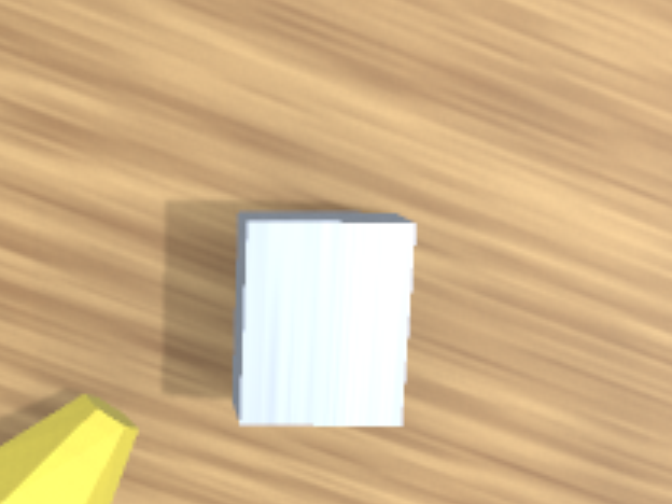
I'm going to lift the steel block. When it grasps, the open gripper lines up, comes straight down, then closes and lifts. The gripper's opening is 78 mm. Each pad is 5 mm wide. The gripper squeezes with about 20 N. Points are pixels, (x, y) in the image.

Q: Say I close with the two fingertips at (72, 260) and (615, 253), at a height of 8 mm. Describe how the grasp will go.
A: It's held firmly, and lifts cleanly.
